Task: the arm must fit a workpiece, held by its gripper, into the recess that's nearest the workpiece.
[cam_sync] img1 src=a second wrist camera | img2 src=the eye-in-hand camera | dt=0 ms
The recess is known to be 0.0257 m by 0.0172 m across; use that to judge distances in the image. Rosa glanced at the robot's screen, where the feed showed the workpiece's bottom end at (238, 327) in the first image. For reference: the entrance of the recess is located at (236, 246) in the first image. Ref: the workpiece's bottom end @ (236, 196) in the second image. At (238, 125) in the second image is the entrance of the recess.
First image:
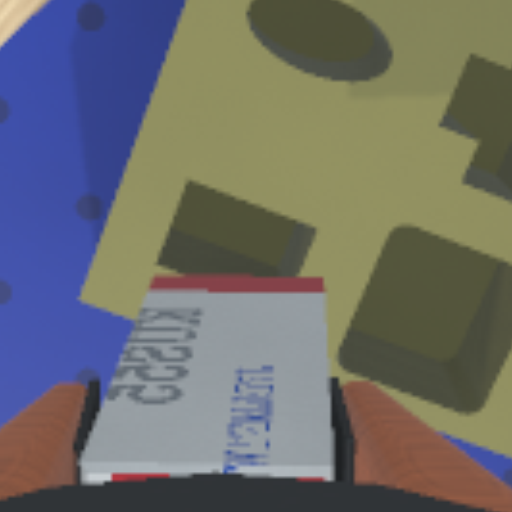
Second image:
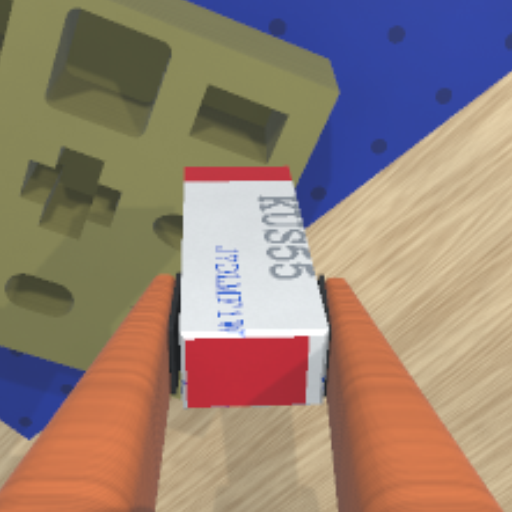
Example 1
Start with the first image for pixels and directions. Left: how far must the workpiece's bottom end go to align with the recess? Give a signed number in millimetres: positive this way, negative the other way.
0.2
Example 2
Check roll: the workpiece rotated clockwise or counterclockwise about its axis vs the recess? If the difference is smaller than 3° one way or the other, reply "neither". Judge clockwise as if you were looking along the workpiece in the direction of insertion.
counterclockwise
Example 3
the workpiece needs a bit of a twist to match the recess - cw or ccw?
cw
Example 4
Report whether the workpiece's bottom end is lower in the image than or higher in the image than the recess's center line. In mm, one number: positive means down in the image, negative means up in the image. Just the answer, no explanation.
0.1
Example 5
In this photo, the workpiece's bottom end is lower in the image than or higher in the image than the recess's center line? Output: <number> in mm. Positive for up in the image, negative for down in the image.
-0.1
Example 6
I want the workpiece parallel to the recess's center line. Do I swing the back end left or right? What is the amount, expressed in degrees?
3° right
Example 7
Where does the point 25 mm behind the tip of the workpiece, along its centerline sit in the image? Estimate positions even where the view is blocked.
(230, 385)
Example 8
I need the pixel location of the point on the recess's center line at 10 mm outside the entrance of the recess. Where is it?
(236, 260)
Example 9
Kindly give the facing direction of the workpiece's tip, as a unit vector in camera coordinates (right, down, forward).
[0.04, -0.34, 0.94]
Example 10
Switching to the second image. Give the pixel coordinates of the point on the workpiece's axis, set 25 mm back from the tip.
(241, 245)
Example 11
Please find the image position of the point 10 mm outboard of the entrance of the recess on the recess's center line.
(238, 137)
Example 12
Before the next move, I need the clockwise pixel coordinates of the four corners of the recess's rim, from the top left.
(208, 83), (289, 115), (267, 164), (188, 135)
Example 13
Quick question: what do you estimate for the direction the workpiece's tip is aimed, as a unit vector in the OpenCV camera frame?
[-0.06, -0.53, 0.85]
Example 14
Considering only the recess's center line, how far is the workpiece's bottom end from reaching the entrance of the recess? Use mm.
49.4 mm
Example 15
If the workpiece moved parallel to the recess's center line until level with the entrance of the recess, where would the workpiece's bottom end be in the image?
(238, 125)
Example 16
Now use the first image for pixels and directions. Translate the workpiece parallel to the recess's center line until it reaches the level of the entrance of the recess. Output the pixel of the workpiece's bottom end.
(237, 247)
